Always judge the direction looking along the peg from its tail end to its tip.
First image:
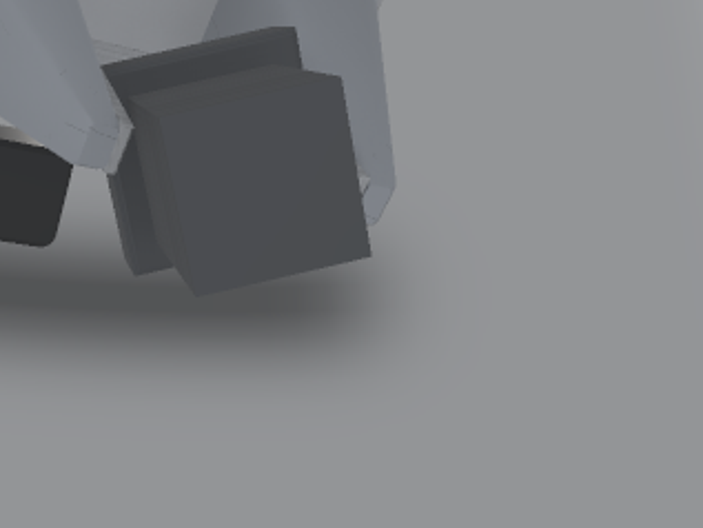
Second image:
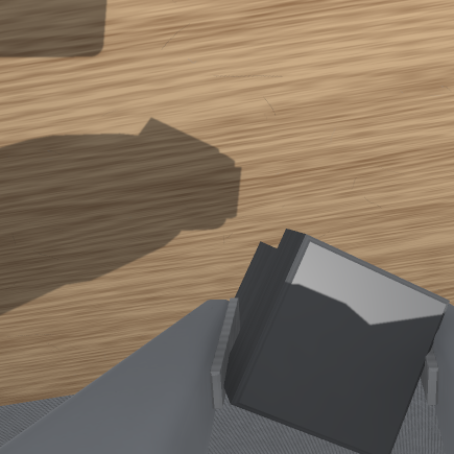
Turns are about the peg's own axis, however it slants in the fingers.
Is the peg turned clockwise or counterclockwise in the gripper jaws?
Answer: clockwise
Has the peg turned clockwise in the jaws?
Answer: yes
